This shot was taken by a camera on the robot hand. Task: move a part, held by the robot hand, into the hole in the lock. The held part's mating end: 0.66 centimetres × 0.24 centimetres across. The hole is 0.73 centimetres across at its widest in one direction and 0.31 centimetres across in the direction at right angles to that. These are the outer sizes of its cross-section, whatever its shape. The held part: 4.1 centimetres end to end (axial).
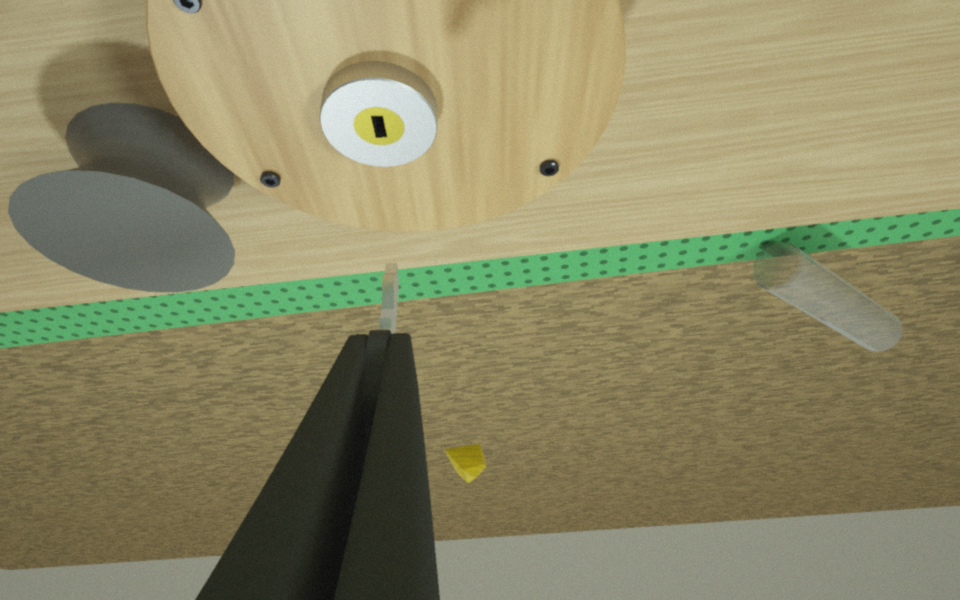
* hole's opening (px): (379, 126)
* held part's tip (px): (391, 265)
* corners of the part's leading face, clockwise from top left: (385, 263), (396, 262), (397, 268), (386, 269)
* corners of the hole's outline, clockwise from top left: (370, 115), (383, 115), (387, 137), (375, 137)
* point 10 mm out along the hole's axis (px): (377, 156)
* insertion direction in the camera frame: [-0.03, -0.86, 0.51]
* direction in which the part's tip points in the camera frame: [-0.03, -0.79, 0.61]
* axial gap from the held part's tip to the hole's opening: 40.4 mm
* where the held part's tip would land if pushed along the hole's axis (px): (398, 131)
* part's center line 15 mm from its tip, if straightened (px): (388, 327)
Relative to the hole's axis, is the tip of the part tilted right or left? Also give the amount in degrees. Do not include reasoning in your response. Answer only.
1.1° right
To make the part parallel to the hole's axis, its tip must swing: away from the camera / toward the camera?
toward
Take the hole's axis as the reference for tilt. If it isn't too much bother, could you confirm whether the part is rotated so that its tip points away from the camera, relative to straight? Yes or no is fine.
Yes
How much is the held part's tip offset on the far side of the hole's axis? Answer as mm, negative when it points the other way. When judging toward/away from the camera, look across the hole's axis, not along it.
0.9
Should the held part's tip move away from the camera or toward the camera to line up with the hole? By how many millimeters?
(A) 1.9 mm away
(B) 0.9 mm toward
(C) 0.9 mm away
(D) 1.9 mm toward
B
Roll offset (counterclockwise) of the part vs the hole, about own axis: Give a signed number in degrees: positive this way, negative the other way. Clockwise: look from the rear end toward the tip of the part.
-0.9
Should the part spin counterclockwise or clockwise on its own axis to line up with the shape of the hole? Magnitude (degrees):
0.9° counterclockwise
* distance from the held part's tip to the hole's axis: 4.8 mm
